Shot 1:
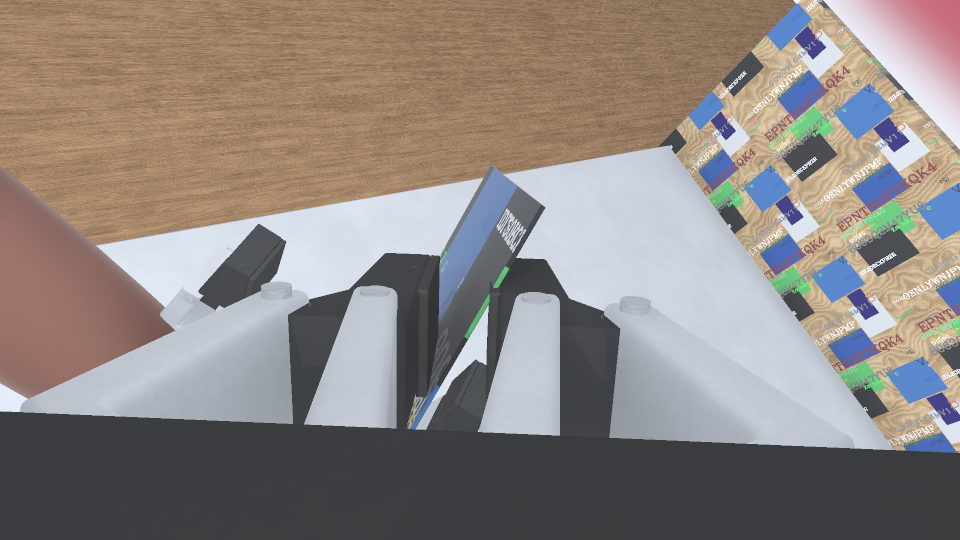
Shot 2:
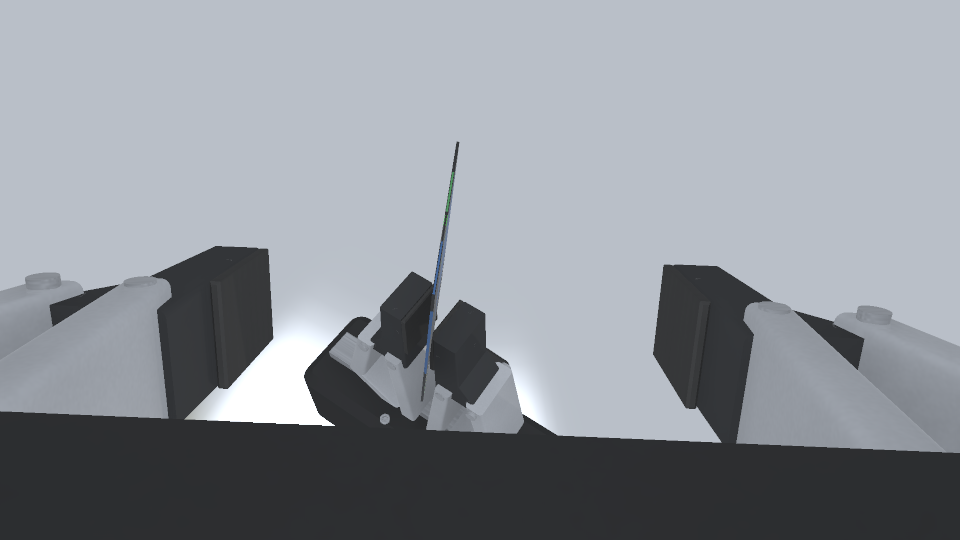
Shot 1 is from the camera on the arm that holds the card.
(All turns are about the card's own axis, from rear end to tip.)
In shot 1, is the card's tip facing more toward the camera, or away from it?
Away
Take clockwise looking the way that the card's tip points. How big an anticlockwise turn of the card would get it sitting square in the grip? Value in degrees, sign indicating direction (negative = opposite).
28
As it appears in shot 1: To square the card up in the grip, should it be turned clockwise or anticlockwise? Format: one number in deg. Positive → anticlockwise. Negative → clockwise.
28
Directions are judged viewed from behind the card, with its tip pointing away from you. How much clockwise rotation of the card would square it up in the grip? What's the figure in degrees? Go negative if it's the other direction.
-28
